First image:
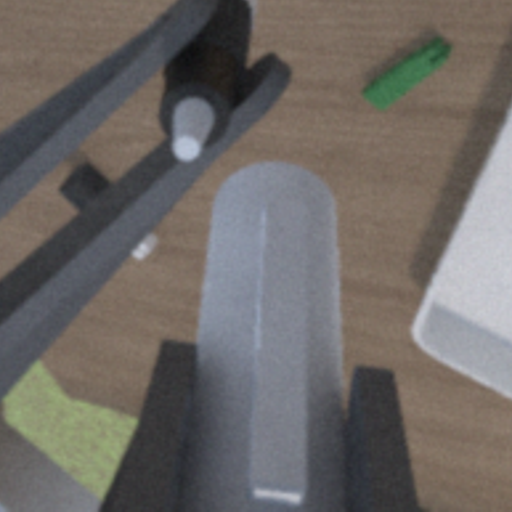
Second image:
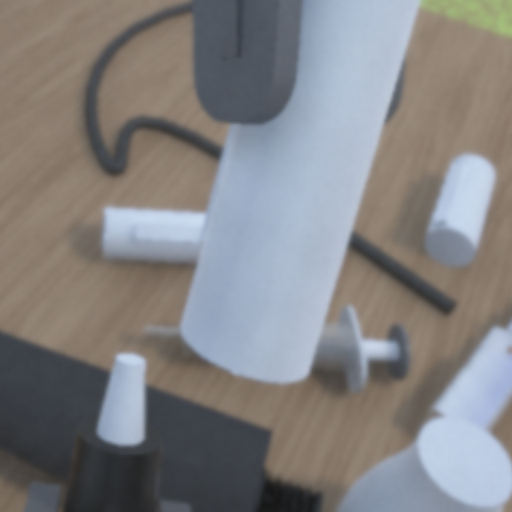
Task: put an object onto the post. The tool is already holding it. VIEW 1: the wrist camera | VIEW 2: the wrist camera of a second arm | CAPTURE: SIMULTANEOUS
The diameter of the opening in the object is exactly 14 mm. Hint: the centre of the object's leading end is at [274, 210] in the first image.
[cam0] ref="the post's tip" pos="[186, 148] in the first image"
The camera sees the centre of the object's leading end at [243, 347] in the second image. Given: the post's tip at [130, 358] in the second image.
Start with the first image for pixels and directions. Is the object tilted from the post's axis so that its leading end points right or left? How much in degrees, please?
2° left
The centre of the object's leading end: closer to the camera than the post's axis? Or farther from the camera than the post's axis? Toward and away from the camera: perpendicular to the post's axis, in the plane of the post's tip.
farther
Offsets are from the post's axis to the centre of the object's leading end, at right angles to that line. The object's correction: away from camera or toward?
Toward the camera.
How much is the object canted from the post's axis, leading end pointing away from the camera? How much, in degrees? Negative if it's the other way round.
-9
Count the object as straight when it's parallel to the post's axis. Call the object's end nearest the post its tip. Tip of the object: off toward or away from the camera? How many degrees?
Toward, 9°
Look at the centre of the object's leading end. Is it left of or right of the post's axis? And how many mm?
14.0 mm right
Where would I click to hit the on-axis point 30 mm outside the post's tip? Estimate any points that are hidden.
[155, 278]
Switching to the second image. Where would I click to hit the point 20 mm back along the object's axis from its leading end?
[284, 207]
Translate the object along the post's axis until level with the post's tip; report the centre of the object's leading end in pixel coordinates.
[241, 365]
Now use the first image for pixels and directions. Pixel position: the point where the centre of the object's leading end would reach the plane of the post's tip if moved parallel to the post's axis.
[275, 201]
